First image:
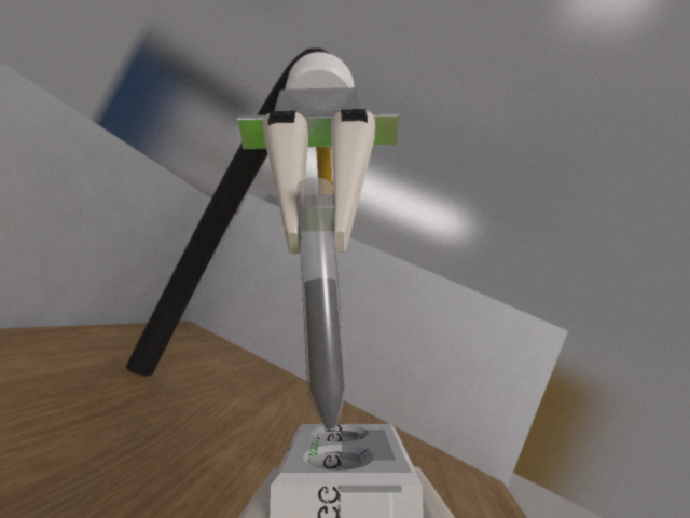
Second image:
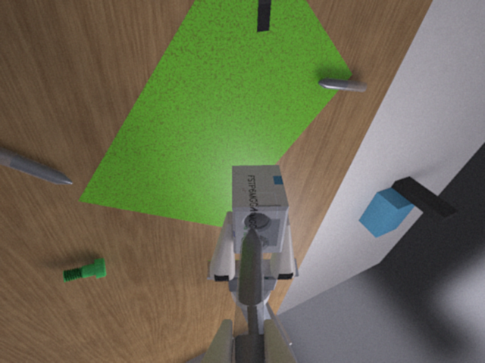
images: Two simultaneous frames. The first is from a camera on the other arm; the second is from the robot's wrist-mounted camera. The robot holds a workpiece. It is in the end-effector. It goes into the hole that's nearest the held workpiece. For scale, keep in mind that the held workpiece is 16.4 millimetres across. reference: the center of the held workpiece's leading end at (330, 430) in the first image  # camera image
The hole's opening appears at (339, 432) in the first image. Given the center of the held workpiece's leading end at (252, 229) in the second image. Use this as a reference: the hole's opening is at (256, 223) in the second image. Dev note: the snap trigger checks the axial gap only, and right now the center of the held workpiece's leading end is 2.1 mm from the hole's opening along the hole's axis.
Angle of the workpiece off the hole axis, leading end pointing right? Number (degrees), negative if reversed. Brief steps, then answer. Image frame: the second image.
Leading end at (252, 229)
50 mm back along its center line: (250, 283)
If it were straight, that would be at (256, 289)
The difference has a component of 5.8 px left
At about 1.56 px/mm, that's 5.8 / 1.56 = 3.7 mm
Its rear end leans asin(3.7 / 50) = 4° that way, so its leading end points right
So: 4
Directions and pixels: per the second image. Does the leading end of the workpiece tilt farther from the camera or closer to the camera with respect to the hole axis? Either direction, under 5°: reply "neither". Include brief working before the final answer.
Leading end at (252, 229)
50 mm back along its center line: (250, 283)
If it were straight, that would be at (256, 289)
The difference has a component of 5.0 px closer to the camera
At about 0.79 px/mm, that's 5.0 / 0.79 = 6.3 mm
Its rear end leans asin(6.3 / 50) = 7° that way, so its leading end points farther from the camera
So: Farther
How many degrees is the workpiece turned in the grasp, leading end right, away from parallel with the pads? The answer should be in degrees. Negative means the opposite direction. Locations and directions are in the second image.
3
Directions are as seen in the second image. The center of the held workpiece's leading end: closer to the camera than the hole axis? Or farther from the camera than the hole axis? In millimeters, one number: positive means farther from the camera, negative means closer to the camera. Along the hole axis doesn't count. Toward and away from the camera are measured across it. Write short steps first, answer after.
The second image: leading end at (252, 229), hole at (256, 223)
The first image: leading end at (330, 430), hole at (339, 432)
Let g be the gap along the axis, d the offset away from the second image's camera, and s the offset to the right in the second image
s ≈ -4.1 mm
In the second image it looks 4.4 mm out along the axis: 0.75 g + 0.66 d + 0.01 s = 4.4
In the first image it looks 0.8 mm out along the axis: 0.96 g - 0.26 d + 0.02 s = 0.8
Solving: g = 2.1 mm, d = 4.3 mm
So: 4.3
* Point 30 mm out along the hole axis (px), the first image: (339, 356)
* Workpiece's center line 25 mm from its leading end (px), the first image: (325, 364)
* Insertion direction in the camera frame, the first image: [0.00, 0.98, -0.18]
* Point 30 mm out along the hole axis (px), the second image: (259, 255)
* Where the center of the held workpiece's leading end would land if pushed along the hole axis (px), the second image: (251, 227)
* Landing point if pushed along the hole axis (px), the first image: (330, 436)
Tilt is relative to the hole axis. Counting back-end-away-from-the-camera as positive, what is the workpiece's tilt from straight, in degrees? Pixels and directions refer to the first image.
7 degrees
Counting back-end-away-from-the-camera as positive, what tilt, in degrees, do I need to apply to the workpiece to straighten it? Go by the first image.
-7 degrees
